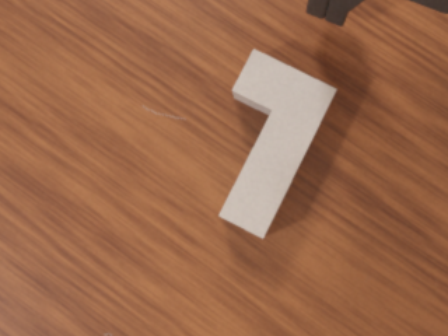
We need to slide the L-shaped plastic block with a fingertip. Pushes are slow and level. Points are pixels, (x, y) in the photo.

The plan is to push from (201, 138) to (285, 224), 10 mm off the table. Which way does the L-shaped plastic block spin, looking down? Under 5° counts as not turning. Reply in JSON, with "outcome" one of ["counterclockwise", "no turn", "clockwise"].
{"outcome": "counterclockwise"}
